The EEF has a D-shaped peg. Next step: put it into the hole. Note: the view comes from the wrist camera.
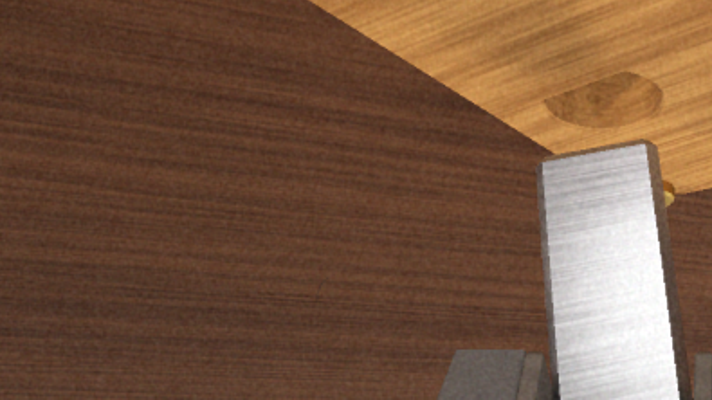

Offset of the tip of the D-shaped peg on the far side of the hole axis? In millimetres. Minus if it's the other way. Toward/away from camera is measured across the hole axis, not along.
-4
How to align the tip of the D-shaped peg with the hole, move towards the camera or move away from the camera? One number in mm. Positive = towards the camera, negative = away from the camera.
-4
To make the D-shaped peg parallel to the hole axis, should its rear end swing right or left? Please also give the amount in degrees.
9° left
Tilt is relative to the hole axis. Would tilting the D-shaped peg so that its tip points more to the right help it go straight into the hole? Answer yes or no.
yes
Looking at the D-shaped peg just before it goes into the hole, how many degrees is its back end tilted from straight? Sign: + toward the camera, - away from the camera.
-16°
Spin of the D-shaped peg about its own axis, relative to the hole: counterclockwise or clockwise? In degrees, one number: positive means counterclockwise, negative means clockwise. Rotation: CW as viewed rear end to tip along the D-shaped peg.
-28
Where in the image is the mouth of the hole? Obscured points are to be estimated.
(603, 102)
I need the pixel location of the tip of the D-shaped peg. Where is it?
(596, 152)
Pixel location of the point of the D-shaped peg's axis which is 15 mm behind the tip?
(612, 295)
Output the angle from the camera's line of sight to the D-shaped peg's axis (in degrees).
80
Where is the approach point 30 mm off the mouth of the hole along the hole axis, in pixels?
(593, 371)
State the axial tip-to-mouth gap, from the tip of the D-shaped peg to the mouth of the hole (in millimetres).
9
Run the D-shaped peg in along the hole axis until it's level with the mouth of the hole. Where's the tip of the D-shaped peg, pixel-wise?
(599, 85)
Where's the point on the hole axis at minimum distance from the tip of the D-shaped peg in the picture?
(601, 168)
